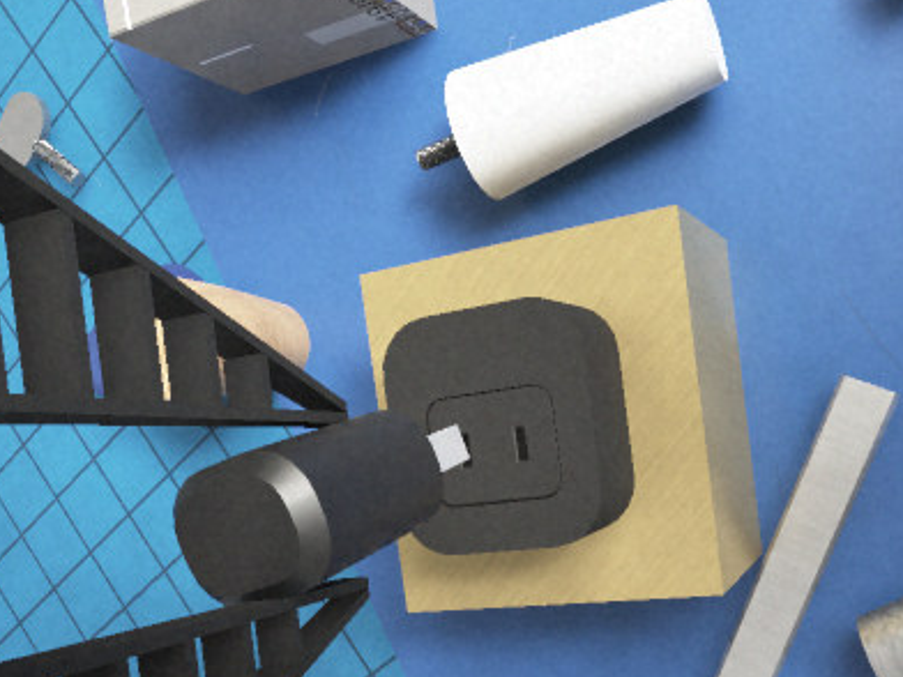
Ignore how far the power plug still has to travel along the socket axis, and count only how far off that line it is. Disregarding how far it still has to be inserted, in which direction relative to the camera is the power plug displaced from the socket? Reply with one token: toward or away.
toward
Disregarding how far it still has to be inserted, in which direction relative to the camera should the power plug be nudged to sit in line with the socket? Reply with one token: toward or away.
away
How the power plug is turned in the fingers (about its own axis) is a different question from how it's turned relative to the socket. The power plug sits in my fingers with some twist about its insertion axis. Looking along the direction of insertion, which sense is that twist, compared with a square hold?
Counterclockwise
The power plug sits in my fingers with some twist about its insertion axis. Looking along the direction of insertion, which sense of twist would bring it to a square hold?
Clockwise
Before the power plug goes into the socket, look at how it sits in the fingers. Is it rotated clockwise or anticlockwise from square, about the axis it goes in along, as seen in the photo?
It's rotated anticlockwise from square.
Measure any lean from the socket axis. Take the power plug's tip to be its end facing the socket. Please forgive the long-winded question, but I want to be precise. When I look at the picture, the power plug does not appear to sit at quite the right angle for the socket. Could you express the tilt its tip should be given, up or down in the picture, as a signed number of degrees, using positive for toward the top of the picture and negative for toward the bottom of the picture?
-8°
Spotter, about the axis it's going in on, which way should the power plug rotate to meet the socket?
Clockwise
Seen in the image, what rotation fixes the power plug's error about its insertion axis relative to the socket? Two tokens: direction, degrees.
clockwise 11
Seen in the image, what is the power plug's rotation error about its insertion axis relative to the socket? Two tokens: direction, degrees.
anticlockwise 11
